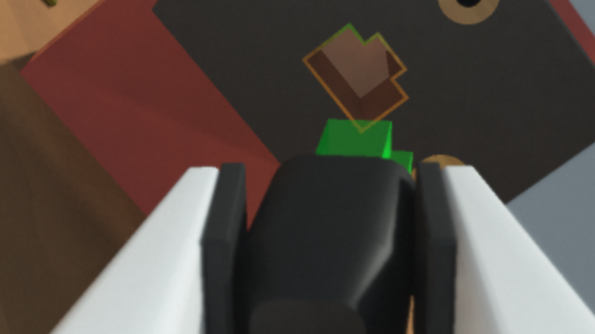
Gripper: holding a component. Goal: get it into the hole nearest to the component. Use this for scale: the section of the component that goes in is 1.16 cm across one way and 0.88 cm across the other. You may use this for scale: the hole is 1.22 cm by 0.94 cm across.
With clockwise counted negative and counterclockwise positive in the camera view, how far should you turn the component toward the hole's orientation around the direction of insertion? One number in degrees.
+37.6°
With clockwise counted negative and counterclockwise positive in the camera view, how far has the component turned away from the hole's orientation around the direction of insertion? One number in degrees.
-37.6°
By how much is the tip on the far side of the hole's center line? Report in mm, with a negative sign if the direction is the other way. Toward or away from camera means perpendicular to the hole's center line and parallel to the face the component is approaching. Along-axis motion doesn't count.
-0.1
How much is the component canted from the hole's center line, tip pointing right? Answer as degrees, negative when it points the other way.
+6.8
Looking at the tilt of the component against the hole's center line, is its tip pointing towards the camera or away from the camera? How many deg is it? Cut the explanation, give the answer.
Towards, 1.4°
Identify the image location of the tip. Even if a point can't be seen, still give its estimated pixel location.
[360, 171]
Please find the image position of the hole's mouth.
[355, 78]
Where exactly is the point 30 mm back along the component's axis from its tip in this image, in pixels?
[324, 297]
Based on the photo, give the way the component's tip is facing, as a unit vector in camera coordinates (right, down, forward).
[0.14, -0.40, 0.91]
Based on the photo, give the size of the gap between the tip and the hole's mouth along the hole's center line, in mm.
37.8 mm
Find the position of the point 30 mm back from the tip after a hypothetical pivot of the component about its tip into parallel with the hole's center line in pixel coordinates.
[365, 288]
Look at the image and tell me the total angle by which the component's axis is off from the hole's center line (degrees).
6.9°
